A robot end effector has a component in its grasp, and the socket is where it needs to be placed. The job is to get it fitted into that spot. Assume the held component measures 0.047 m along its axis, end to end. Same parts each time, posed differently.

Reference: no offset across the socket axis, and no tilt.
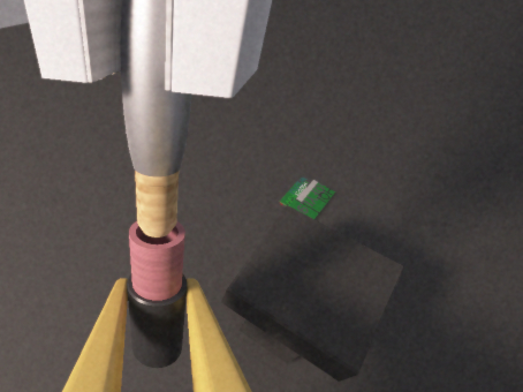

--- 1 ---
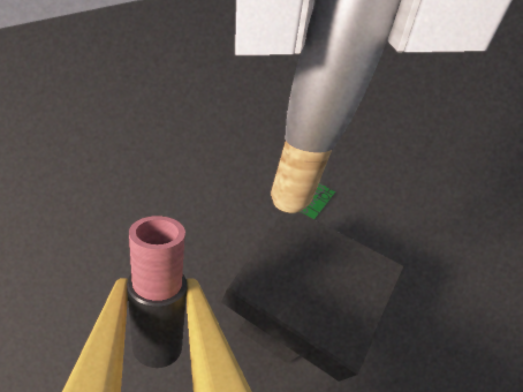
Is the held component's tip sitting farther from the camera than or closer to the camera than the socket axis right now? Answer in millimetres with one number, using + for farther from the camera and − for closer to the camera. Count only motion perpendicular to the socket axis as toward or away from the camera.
+11.3
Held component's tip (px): [288, 203]

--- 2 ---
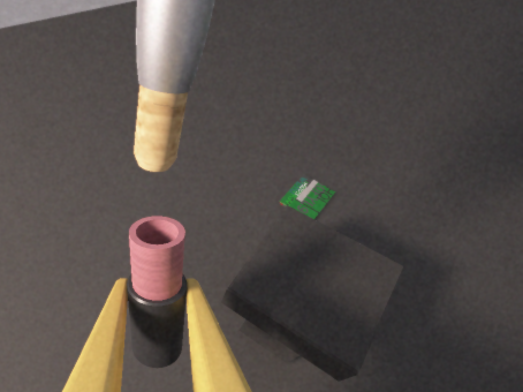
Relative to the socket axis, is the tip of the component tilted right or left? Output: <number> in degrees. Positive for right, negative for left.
-7
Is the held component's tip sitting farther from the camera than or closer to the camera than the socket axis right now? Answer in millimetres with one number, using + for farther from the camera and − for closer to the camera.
+3.5
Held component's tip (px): [154, 164]

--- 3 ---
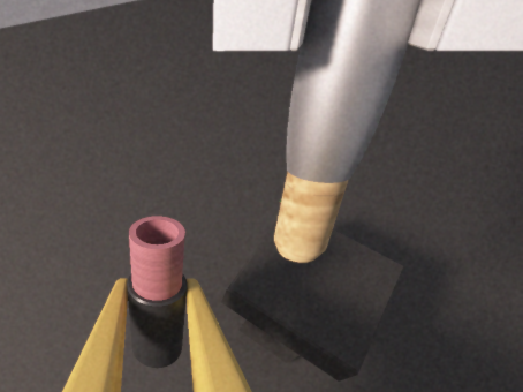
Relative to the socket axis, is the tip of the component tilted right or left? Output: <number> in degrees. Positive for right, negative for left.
+3
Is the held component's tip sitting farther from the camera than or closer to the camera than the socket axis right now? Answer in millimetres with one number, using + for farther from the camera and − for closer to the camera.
-9.5
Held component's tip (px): [297, 251]

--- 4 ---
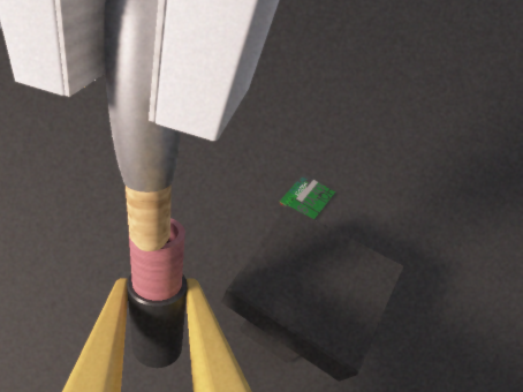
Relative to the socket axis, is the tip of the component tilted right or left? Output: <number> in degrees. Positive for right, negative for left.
+1
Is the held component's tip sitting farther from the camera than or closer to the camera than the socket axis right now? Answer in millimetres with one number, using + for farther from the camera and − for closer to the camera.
-4.3
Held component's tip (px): [150, 241]

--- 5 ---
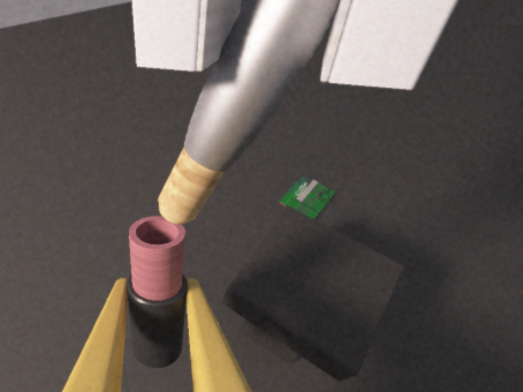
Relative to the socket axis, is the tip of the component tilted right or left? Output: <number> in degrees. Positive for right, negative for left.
-22
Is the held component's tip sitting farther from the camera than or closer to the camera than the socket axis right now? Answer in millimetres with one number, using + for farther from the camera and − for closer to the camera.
-1.8
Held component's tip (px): [173, 213]

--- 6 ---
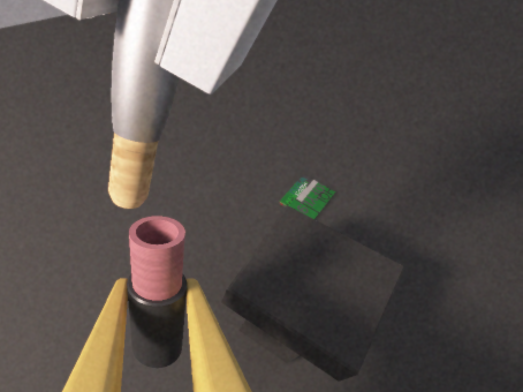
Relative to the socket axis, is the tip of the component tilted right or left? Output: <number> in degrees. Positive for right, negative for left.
-11
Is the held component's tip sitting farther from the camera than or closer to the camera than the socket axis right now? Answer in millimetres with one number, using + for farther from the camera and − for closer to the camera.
+3.6
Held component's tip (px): [127, 200]

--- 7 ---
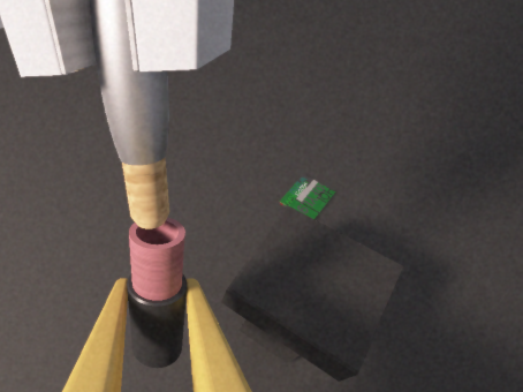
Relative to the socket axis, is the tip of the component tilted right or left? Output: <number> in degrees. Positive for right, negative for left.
+5
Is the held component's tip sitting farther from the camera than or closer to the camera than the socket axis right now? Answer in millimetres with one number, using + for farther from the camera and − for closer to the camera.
+1.3
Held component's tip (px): [151, 220]
